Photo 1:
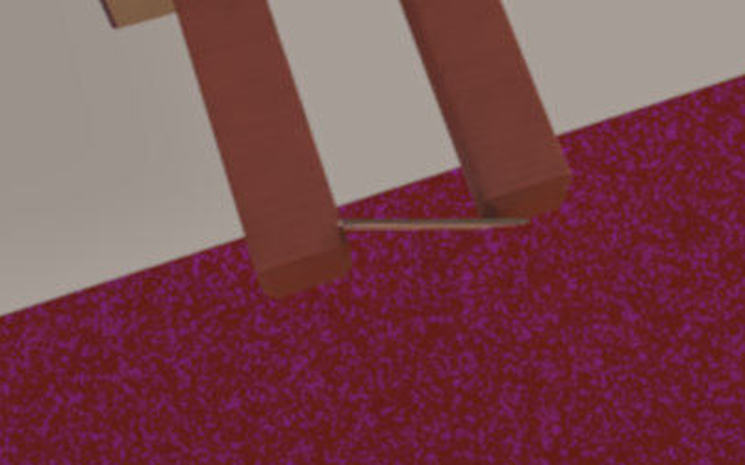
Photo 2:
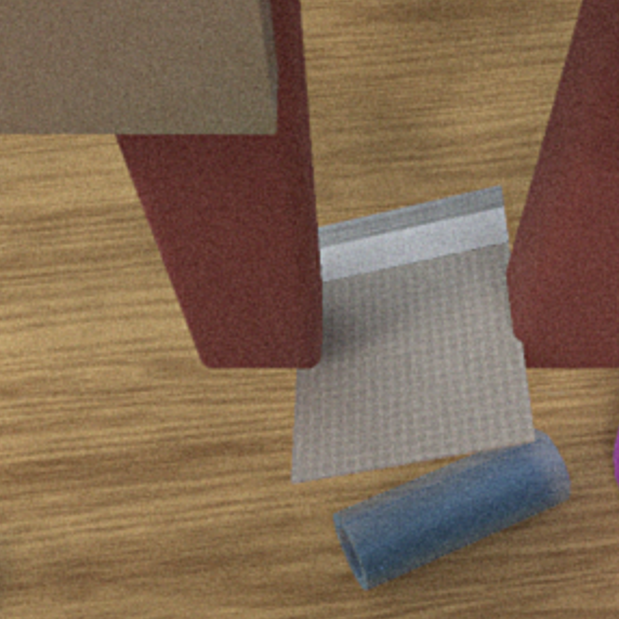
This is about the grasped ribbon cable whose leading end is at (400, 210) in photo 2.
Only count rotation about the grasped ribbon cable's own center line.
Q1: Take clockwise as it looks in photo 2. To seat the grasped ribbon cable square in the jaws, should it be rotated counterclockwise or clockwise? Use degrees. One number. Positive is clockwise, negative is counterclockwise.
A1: +17

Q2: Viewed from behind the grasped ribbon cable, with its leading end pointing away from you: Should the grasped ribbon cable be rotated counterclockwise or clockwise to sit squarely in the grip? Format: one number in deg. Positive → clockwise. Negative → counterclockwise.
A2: +17
